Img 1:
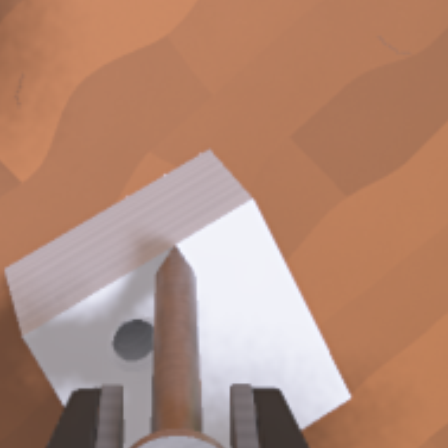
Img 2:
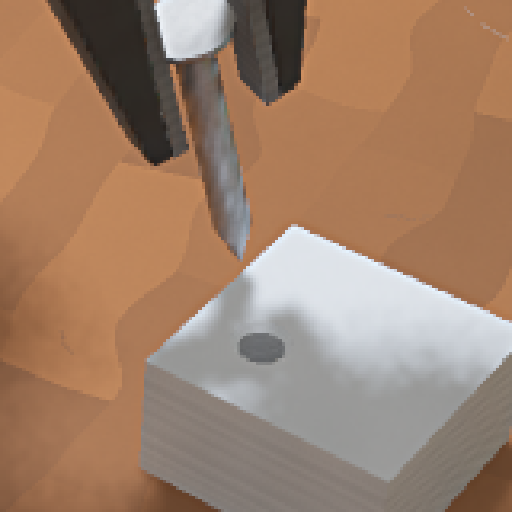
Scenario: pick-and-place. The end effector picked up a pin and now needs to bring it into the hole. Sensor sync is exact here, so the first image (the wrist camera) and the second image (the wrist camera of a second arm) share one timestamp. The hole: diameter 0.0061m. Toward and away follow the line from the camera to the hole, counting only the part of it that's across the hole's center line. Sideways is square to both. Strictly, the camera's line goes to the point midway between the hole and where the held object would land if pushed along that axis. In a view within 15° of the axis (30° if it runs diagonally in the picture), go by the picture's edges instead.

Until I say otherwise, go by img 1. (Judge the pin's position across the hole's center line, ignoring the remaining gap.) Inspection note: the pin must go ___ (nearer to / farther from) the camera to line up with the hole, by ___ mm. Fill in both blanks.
Farther from, 10.5 mm
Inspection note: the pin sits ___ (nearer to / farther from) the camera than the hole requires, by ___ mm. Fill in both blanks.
Nearer to, 10.5 mm
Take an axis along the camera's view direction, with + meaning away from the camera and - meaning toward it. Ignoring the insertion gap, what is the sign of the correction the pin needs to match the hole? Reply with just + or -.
+
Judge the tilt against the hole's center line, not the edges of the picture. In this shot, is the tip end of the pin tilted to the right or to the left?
It's tilted to the right.
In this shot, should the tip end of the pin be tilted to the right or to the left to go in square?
It should be tilted to the left.
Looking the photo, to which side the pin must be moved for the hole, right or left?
Left
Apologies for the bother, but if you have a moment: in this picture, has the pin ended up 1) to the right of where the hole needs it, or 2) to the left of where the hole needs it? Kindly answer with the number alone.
1
